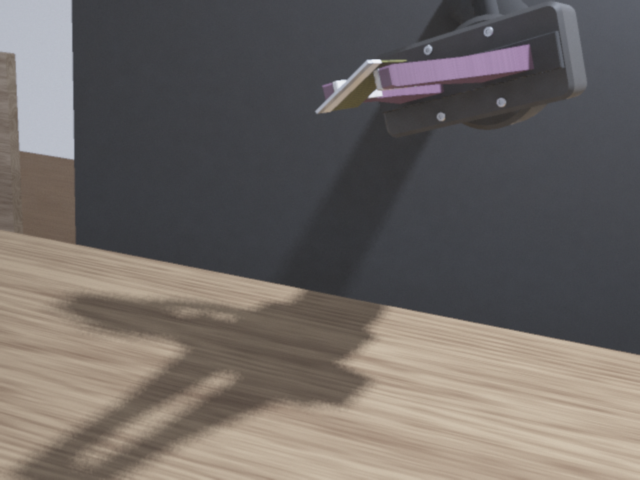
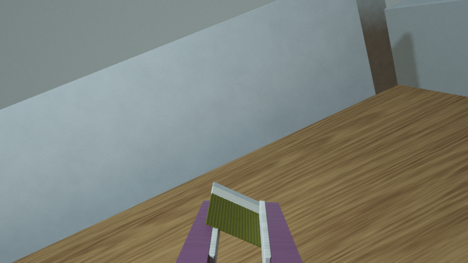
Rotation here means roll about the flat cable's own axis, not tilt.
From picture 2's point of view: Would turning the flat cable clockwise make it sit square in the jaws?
No
